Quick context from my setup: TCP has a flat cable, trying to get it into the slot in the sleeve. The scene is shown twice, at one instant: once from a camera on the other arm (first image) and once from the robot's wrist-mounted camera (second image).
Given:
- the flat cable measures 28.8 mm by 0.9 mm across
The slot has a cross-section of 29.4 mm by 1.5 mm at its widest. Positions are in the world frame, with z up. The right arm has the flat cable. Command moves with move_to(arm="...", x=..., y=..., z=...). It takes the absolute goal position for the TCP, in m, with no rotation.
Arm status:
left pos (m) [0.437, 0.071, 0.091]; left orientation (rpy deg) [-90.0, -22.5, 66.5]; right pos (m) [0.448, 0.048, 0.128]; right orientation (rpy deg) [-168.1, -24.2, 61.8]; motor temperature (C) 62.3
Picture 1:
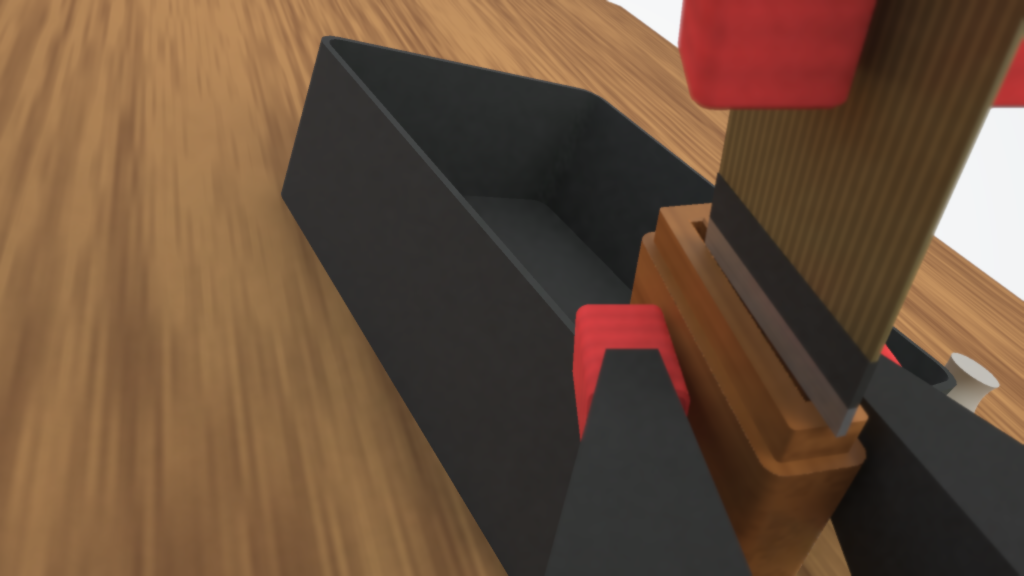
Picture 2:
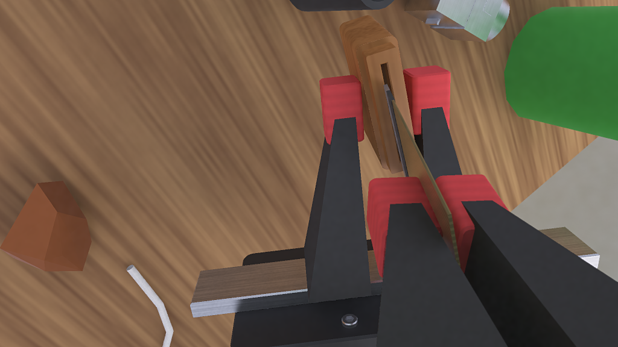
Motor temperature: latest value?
62.3 C
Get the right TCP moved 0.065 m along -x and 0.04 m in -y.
move_to(arm="right", x=0.383, y=0.008, z=0.128)
